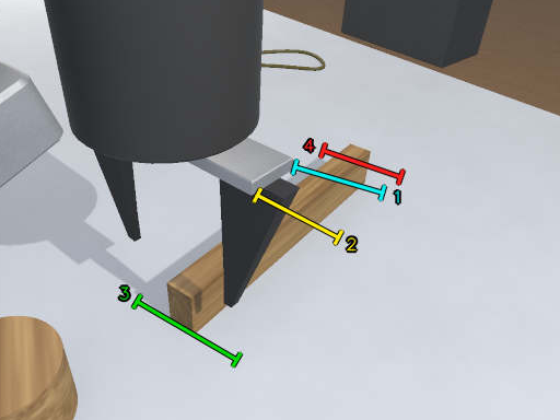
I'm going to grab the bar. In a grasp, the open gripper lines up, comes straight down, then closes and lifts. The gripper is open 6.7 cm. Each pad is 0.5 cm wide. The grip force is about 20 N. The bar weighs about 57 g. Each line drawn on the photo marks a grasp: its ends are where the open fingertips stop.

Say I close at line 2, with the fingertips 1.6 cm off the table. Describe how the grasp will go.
It's held firmly, and lifts cleanly.
